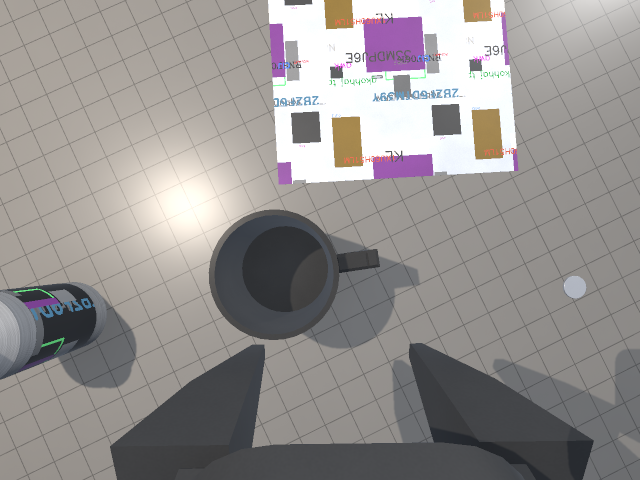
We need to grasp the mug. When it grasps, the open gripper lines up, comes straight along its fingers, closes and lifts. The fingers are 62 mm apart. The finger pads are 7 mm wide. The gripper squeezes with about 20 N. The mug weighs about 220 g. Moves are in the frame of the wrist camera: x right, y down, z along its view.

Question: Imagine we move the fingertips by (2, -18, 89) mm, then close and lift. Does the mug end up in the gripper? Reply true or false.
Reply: true

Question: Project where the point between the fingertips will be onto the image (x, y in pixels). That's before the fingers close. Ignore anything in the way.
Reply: (333, 283)

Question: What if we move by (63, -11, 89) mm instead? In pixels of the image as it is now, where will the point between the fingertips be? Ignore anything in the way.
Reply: (424, 293)

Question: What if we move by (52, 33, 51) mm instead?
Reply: (424, 380)

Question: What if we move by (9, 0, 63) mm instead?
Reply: (346, 318)
